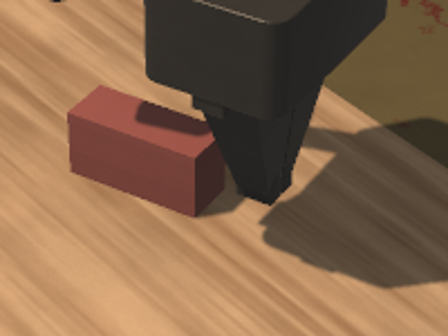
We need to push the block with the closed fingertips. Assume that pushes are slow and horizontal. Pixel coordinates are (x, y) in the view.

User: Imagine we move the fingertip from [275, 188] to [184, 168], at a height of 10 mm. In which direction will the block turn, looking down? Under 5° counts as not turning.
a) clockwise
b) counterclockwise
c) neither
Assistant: c

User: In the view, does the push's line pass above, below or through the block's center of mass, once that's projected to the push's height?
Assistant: Through it

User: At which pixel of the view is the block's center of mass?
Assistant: [146, 150]
